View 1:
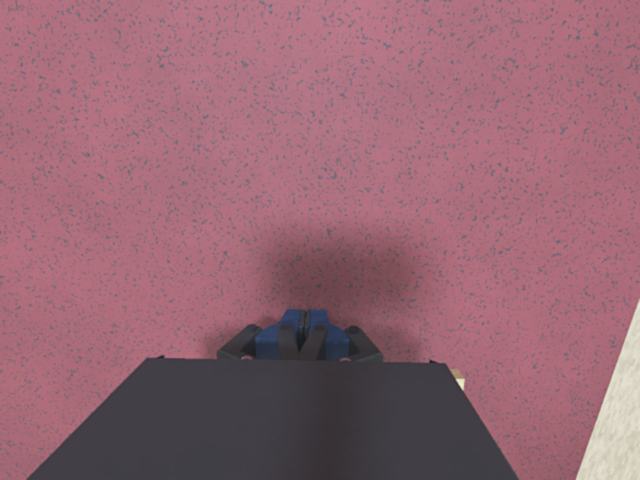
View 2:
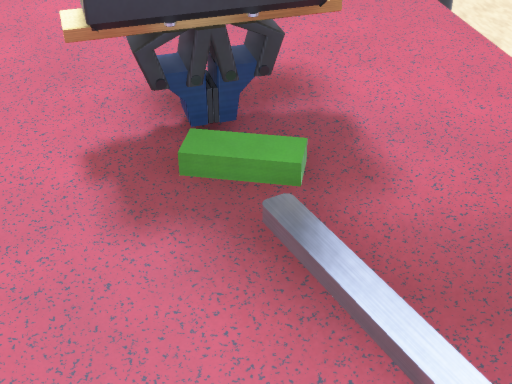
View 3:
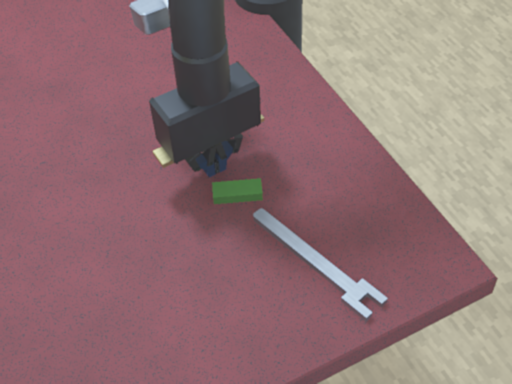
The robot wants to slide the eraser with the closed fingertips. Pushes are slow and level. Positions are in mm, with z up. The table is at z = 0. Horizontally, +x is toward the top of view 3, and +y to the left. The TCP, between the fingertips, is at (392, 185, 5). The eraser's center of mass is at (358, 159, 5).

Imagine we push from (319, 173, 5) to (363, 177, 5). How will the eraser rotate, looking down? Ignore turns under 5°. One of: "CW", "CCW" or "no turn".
CW
